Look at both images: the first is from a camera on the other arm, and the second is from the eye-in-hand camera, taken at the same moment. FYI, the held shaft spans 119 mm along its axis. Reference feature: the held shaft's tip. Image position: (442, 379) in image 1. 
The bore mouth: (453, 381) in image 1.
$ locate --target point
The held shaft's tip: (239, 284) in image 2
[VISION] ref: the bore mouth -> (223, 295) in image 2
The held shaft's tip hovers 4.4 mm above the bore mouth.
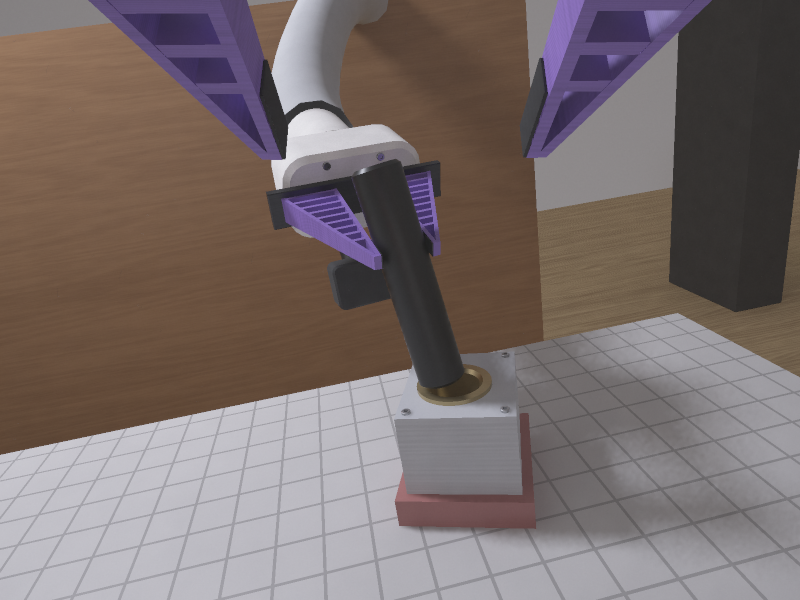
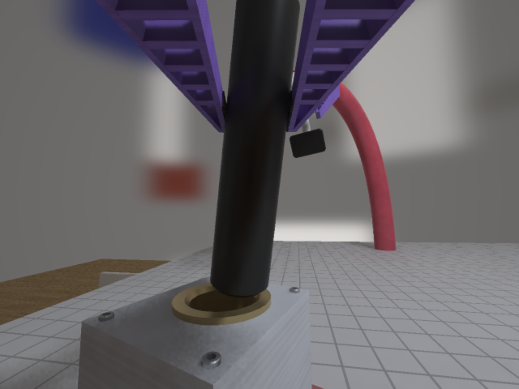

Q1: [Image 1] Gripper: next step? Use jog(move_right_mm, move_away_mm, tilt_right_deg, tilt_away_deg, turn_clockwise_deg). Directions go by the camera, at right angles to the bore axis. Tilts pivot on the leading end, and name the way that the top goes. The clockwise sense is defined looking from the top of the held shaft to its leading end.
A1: jog(6.0, 3.7, 10, -6, 0)
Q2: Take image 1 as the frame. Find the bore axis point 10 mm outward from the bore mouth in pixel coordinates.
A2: (451, 365)
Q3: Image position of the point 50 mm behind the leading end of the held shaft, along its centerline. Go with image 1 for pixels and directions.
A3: (415, 295)
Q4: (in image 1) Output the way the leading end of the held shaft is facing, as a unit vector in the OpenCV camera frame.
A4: [0.30, 0.92, 0.23]
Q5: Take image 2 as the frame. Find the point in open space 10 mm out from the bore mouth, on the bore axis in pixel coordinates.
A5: (223, 272)
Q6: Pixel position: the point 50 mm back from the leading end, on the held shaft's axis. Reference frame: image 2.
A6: (250, 173)
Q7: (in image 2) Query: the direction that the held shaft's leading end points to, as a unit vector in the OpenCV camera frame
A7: [-0.11, 0.99, 0.07]
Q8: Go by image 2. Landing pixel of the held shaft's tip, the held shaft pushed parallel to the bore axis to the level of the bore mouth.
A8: (239, 294)
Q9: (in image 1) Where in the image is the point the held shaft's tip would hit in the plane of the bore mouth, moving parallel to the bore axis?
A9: (443, 386)
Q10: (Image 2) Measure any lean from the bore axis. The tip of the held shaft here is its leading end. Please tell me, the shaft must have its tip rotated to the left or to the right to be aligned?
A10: To the right.
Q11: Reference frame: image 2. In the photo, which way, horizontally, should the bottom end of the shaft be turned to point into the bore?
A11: Right
